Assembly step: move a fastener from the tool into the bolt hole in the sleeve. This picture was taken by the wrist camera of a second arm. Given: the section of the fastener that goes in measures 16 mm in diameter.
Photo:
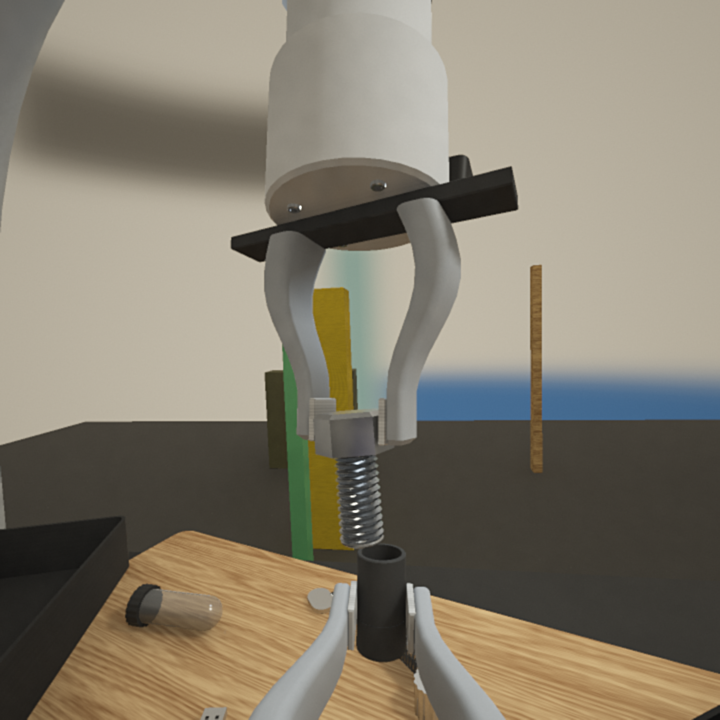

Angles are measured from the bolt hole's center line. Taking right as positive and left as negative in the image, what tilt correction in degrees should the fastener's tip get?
-5°
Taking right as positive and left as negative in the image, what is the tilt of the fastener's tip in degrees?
5°
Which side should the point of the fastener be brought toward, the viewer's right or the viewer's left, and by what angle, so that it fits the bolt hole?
The viewer's left, 5°
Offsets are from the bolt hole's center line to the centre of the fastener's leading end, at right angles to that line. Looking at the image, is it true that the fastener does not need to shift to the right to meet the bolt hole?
No
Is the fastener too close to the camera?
Yes.
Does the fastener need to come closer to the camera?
No.
